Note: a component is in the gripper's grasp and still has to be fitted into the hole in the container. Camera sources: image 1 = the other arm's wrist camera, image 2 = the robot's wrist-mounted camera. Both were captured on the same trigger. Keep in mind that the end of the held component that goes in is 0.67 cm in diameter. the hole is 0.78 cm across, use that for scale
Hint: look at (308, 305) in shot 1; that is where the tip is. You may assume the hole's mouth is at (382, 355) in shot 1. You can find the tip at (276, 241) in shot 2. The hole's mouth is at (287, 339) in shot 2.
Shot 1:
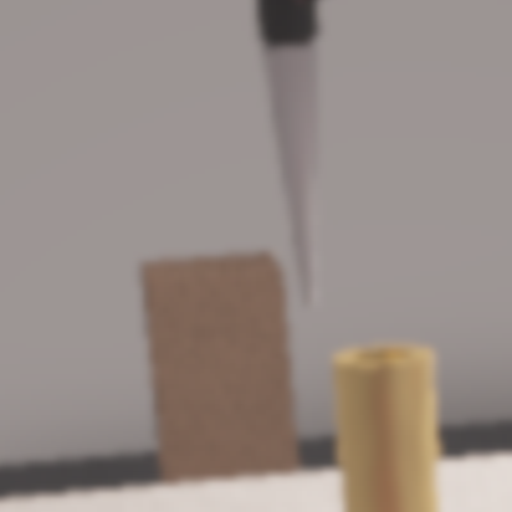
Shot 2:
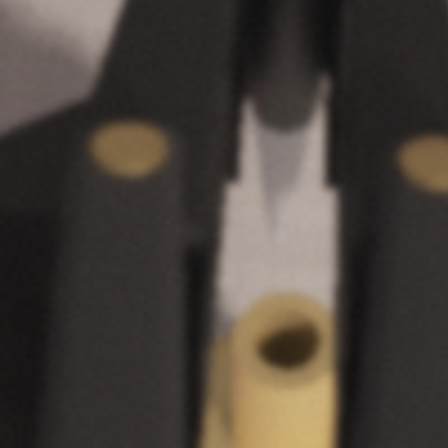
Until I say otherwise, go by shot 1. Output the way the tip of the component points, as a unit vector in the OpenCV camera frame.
[0.06, 0.93, 0.36]

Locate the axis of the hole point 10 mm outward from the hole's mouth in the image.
(377, 272)

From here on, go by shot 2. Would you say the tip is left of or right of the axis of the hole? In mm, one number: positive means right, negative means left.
-1.9

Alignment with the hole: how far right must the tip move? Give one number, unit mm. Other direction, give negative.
1.9

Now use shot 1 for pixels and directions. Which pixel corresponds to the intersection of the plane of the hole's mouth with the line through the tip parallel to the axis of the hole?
(312, 364)

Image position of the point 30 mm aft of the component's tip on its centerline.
(289, 42)

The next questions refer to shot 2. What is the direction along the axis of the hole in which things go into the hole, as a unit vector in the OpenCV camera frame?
[-0.02, 0.65, 0.76]

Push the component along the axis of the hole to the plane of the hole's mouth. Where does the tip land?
(274, 268)

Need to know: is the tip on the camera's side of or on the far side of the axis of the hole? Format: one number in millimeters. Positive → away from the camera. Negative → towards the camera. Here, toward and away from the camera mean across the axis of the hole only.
8.9

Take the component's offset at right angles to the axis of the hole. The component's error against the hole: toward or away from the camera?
Away

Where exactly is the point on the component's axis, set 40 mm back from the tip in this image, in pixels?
(287, 45)

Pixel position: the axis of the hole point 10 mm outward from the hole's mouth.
(289, 303)
